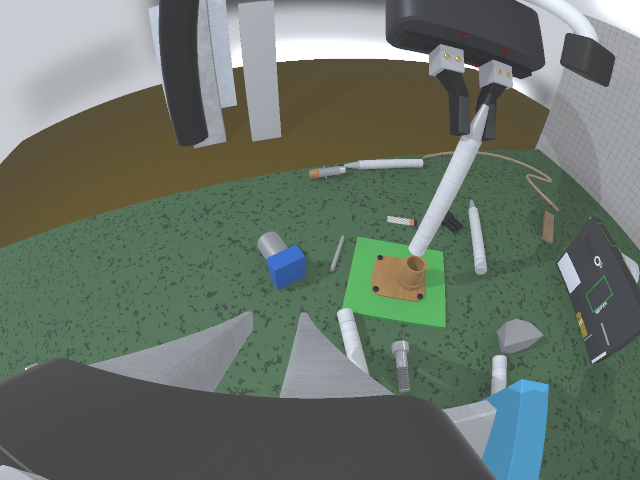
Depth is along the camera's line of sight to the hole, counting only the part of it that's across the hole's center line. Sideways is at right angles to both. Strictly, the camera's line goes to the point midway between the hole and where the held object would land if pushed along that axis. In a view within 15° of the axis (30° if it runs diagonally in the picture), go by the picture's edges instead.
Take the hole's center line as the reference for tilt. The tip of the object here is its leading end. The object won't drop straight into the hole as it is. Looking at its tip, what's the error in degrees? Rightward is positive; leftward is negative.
-7°
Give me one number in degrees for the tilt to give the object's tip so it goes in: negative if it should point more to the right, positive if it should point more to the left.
-7°
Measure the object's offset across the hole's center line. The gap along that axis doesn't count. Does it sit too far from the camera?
No.
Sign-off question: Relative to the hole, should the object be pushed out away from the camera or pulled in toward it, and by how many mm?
Out away from the camera, 11.7 mm
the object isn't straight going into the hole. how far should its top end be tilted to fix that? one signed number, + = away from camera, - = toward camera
-7°
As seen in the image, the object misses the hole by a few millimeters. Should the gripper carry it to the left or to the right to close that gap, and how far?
To the right, 4.4 mm
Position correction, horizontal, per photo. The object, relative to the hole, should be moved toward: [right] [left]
Right
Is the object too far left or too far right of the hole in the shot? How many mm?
Left, 4.4 mm
